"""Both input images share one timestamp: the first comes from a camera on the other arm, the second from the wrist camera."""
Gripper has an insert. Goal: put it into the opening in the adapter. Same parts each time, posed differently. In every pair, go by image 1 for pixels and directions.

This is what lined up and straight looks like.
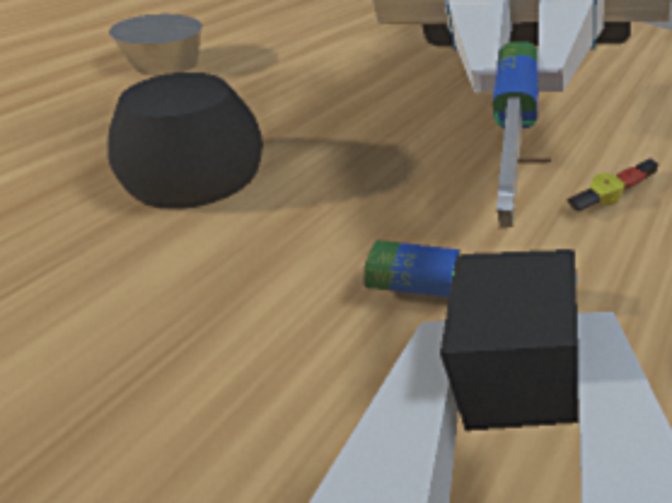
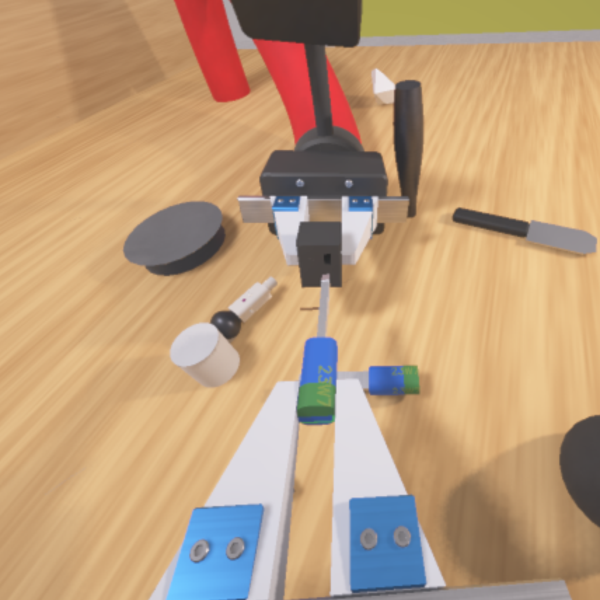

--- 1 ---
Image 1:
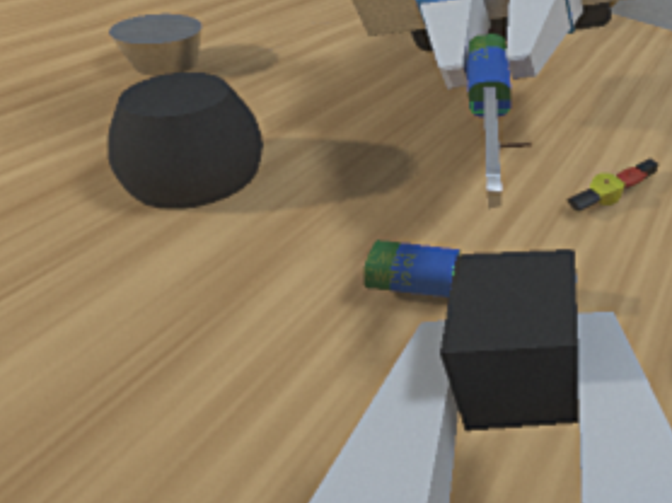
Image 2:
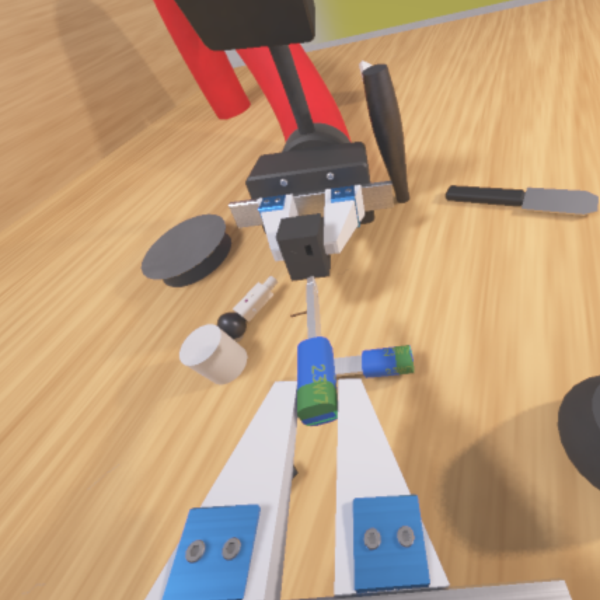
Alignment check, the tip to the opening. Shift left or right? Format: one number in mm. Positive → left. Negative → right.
-3.2
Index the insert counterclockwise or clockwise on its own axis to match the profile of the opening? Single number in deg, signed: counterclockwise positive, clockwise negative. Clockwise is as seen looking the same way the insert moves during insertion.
-4.1
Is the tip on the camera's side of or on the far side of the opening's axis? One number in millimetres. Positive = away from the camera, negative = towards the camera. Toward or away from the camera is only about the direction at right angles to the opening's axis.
2.4
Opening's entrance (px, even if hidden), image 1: (500, 278)

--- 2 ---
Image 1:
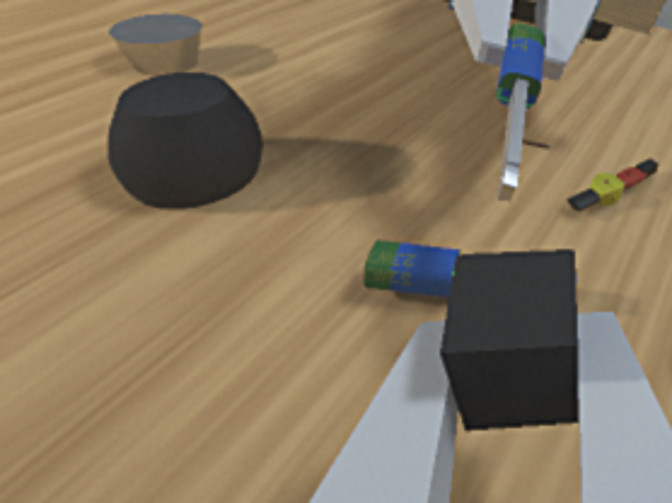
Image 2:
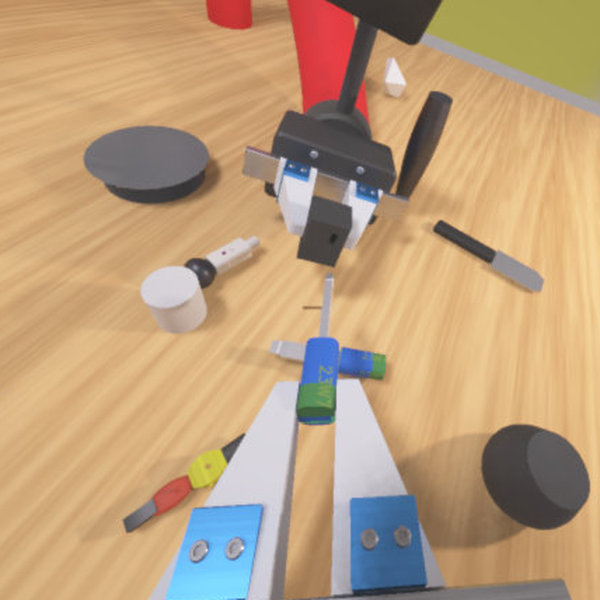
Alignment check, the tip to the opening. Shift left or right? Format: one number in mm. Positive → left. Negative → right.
-0.2
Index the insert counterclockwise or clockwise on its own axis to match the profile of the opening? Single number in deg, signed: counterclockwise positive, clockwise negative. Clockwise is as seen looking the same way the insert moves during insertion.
-18.7
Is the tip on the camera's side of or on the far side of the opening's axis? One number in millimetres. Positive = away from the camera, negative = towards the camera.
3.1
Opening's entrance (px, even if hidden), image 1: (500, 278)

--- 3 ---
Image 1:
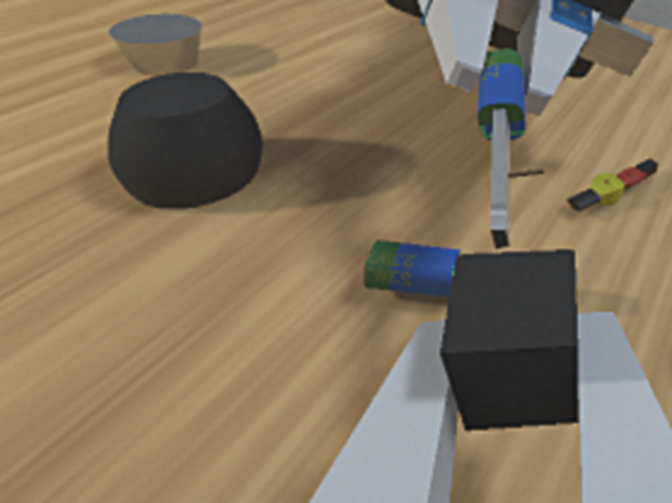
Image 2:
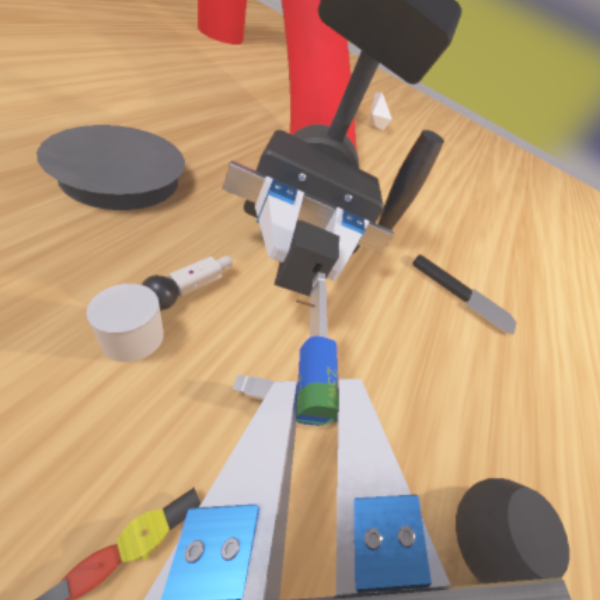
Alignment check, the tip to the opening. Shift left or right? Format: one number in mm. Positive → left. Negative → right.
-0.7
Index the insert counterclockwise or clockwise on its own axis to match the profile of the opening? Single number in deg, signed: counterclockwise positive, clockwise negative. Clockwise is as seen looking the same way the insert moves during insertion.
3.2
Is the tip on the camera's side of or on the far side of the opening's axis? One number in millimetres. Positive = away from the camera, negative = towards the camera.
-2.0
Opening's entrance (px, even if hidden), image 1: (500, 278)
